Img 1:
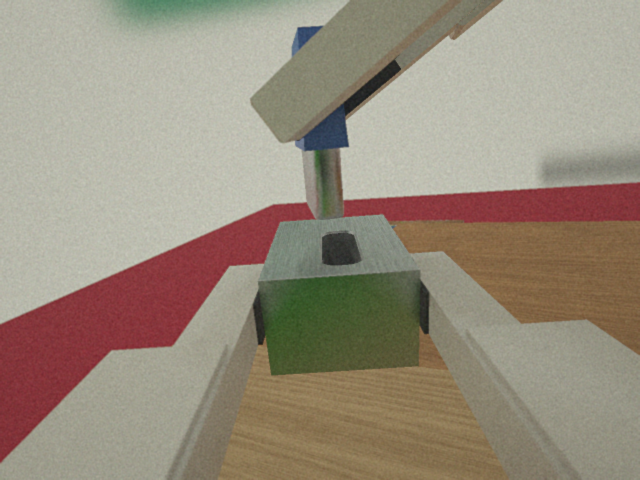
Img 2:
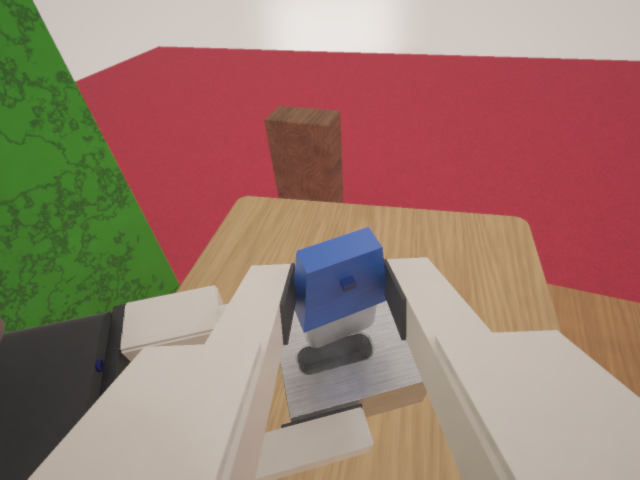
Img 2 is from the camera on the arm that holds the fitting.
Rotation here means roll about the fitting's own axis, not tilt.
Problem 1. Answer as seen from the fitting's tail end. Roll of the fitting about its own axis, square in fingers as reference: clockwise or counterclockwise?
Counterclockwise

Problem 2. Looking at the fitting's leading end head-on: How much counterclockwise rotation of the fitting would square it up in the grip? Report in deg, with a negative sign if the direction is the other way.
20.9

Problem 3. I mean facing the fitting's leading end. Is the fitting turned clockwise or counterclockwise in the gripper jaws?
Clockwise
